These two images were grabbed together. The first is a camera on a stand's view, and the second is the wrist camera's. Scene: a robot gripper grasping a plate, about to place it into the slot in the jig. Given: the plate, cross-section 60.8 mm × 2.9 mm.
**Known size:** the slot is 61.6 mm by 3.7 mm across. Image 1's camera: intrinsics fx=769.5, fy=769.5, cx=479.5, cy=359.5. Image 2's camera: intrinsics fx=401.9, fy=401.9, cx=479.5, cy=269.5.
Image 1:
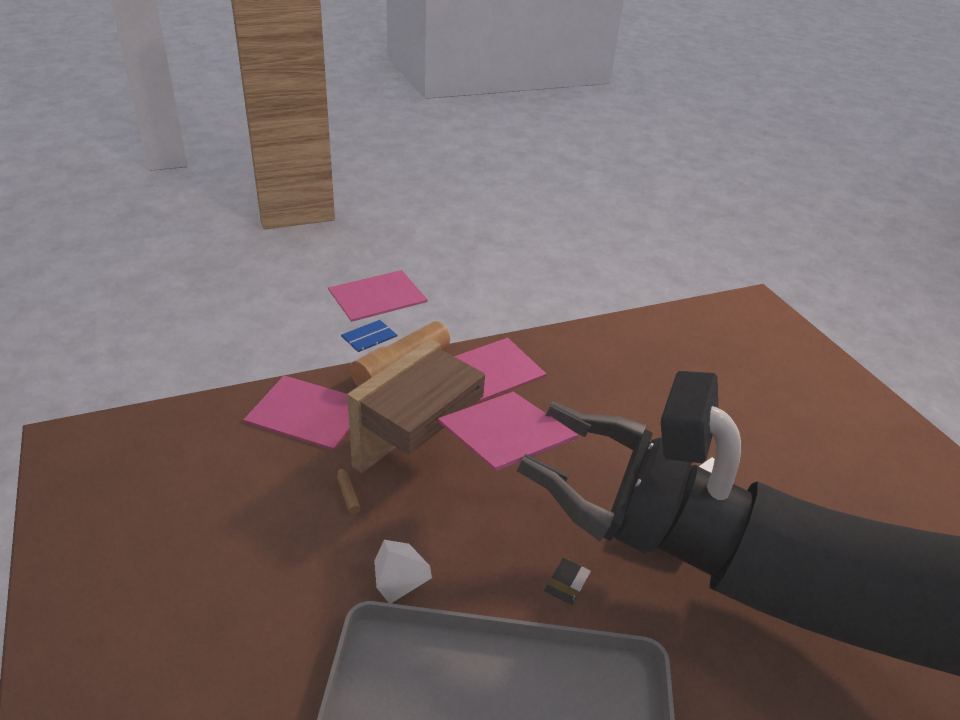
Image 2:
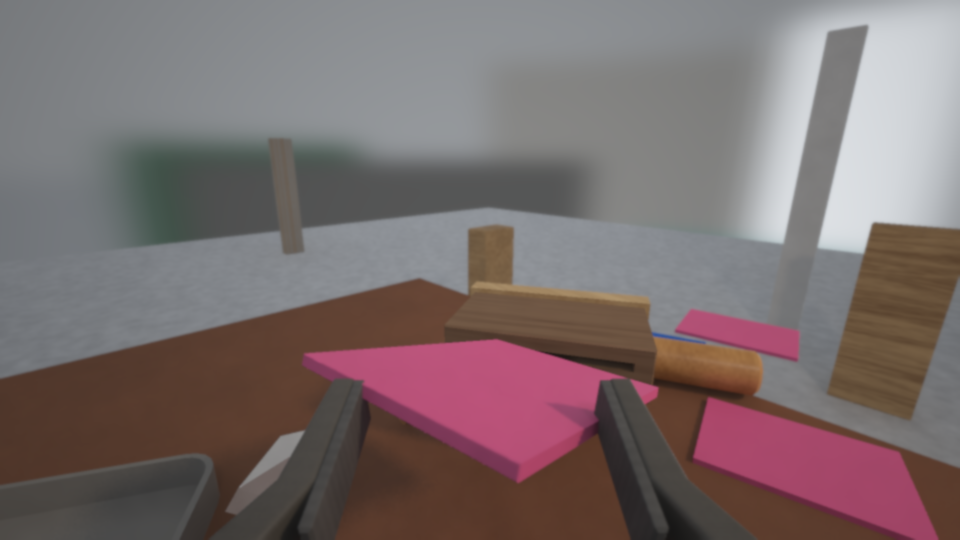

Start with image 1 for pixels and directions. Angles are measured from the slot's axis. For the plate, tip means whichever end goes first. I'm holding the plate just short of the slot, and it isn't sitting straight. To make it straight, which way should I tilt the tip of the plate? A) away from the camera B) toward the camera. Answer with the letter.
B
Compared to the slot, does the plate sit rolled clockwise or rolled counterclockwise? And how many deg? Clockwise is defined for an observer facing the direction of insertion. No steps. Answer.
clockwise, 2°
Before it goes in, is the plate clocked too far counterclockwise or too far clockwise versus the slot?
clockwise
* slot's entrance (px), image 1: (452, 407)
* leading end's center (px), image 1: (476, 406)
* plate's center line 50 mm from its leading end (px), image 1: (512, 433)
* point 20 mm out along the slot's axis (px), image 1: (474, 420)
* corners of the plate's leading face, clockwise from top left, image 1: (437, 418), (513, 391), (513, 395), (438, 421)
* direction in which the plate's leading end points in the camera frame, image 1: [-0.47, -0.30, 0.83]
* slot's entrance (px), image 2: (552, 357)
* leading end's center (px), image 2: (566, 364)
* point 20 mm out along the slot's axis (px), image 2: (546, 383)
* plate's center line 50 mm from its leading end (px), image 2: (482, 382)
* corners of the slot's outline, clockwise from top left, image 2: (477, 343), (635, 363), (634, 372), (477, 351)
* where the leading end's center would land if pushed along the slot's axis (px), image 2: (570, 344)
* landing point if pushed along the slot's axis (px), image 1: (458, 396)
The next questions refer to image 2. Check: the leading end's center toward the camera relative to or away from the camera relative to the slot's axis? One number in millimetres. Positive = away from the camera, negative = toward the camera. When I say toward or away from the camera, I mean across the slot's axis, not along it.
-7
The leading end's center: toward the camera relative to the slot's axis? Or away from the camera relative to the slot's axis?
toward
